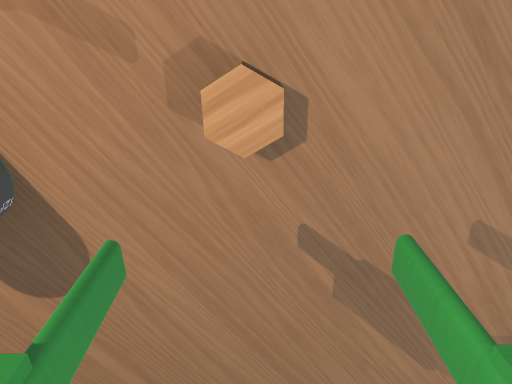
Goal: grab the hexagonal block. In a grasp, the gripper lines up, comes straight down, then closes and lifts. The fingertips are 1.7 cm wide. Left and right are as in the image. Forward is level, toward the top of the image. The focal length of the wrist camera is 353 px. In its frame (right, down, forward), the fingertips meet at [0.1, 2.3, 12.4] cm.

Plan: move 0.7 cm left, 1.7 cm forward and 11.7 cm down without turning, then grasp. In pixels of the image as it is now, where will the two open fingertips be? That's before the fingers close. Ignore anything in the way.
[171, 129] and [318, 126]

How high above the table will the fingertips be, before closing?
1.4 cm

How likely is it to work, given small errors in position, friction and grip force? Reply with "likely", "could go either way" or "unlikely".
likely
